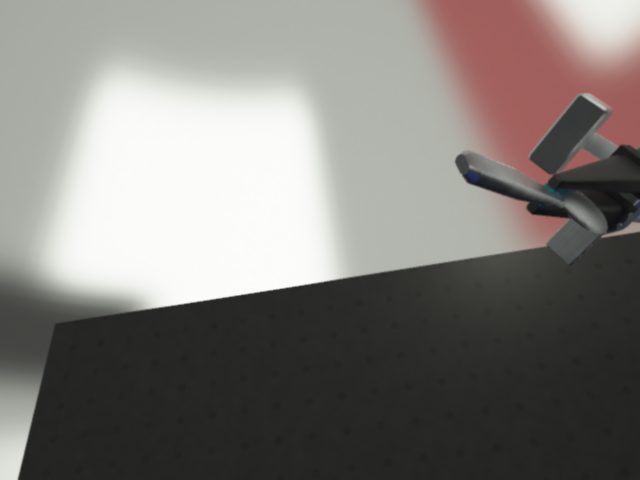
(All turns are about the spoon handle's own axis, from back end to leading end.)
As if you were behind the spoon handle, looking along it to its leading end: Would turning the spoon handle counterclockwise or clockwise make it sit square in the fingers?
clockwise
